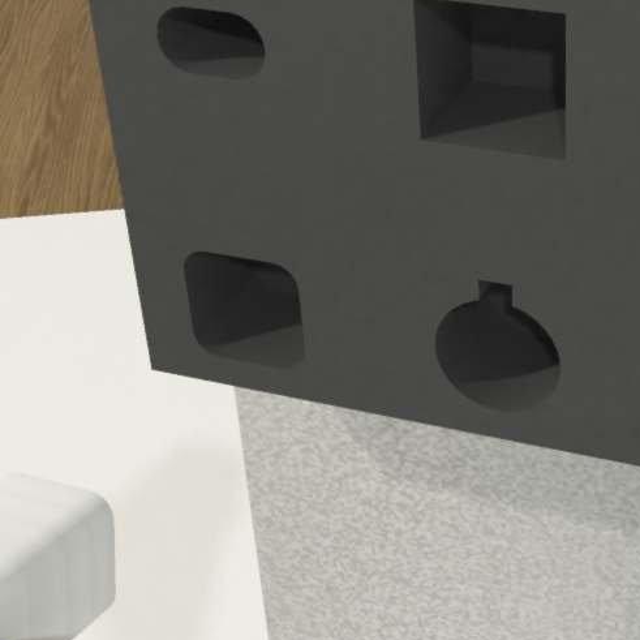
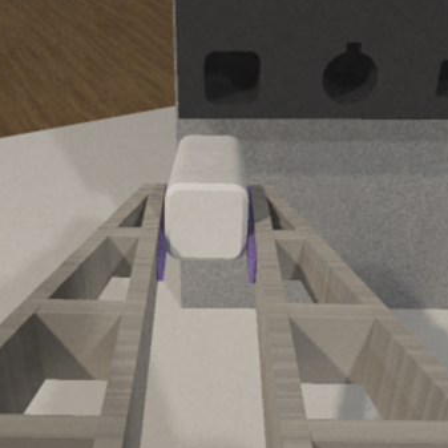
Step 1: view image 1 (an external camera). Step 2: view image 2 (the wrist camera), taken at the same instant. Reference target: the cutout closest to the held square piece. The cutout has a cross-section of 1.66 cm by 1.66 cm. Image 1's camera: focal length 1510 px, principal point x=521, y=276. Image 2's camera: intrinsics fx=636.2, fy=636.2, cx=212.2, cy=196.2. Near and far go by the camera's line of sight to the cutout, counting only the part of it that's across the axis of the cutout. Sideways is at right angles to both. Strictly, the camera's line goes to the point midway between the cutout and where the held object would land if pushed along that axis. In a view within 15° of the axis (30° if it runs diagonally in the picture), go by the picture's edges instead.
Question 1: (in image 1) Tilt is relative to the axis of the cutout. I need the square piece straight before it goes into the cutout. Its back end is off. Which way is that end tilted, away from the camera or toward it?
Toward the camera.

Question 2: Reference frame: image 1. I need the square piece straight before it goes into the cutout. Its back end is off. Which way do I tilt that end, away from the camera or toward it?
Away from the camera.

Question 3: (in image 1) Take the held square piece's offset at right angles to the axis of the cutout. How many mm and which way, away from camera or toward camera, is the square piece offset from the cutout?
12.1 mm away from the camera.

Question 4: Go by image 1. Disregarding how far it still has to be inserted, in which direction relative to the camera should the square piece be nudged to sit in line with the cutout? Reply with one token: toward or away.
toward

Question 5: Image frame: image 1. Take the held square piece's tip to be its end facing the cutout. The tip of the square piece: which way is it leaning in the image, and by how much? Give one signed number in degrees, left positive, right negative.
-8.2°

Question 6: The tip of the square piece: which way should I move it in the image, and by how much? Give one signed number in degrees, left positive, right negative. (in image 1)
8.2°
